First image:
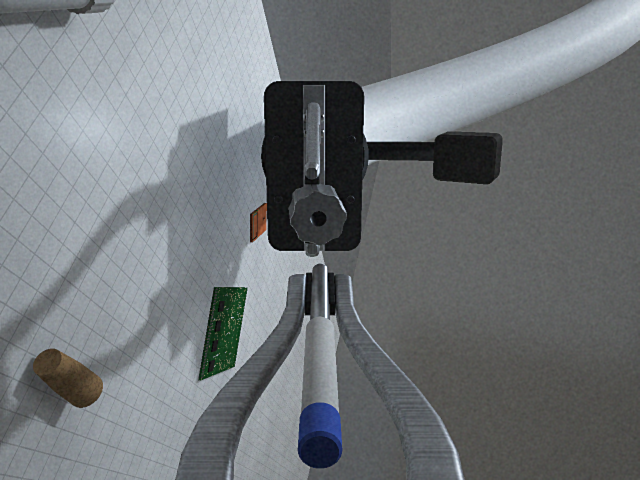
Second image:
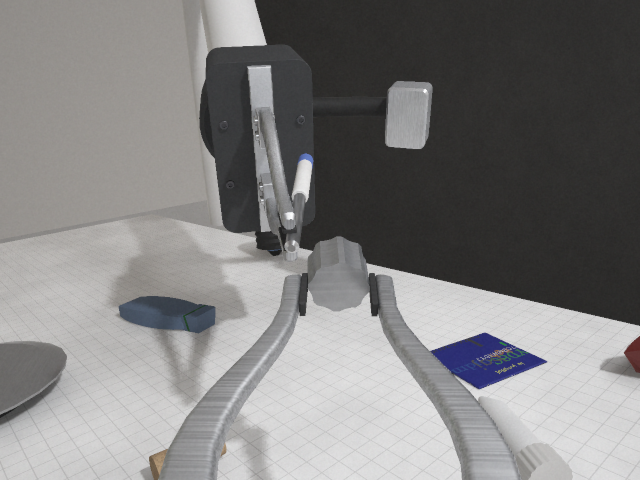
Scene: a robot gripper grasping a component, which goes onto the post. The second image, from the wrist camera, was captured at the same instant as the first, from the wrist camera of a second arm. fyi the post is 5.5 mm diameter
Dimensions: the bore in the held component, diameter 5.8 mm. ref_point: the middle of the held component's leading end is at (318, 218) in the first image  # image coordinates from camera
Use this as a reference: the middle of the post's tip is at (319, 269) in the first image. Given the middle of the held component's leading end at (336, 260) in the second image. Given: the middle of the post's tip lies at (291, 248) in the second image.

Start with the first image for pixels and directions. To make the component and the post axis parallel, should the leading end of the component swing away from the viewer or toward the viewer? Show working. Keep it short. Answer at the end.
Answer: Leading end at (318, 218)
10 mm back along its center line: (316, 211)
If it were straight, that would be at (318, 212)
The difference has a component of 1.4 px toward the viewer
At about 2.58 px/mm, that's 1.4 / 2.58 = 0.5 mm
Its rear end leans asin(0.5 / 10) = 3° that way, so its leading end points away from the viewer
Final answer: toward
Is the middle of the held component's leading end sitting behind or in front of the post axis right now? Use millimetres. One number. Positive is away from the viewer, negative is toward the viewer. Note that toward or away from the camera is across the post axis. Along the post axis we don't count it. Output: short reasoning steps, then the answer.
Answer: The first image: leading end at (318, 218), post at (319, 269)
The second image: leading end at (336, 260), post at (291, 248)
Let g be the gap along the axis, d the offset away from the first image's camera, and s the offset to the right in the first image
s ≈ -0.6 mm
In the first image it looks 18.2 mm out along the axis: 0.34 g - 0.94 d = 18.2
In the second image it looks 1.7 mm out along the axis: 0.5 g + 0.16 d - 0.85 s = 1.7
Solving: g = 7.7 mm, d = -16.6 mm
Final answer: -16.6
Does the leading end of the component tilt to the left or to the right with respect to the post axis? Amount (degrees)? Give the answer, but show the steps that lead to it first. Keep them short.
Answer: Leading end at (318, 218)
10 mm back along its center line: (316, 211)
If it were straight, that would be at (318, 212)
The difference has a component of 2.4 px to the left
At about 2.65 px/mm, that's 2.4 / 2.65 = 0.9 mm
Its rear end leans asin(0.9 / 10) = 5° that way, so its leading end points to the right
Final answer: 5 degrees right
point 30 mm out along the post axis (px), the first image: (319, 245)
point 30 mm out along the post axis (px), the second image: (284, 295)
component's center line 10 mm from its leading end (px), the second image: (338, 277)
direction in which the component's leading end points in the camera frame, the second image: [-0.02, -0.55, 0.83]
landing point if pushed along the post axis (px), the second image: (336, 249)
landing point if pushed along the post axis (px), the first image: (318, 224)
